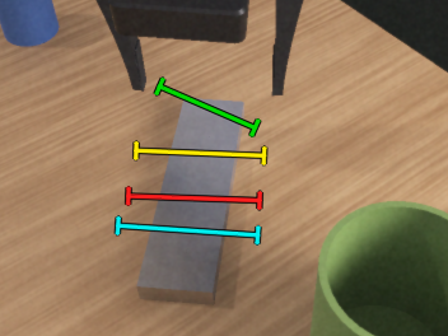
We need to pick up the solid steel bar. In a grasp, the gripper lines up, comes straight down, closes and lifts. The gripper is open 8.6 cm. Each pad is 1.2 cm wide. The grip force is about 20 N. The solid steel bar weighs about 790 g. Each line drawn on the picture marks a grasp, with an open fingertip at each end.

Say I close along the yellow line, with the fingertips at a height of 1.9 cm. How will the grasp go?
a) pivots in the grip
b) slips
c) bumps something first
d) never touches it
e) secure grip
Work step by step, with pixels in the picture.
Open fingertips: [136, 150] and [264, 155]
Way in: clear.
Between the pads: nothing. They close 0.5 cm short of it.
Answer: d
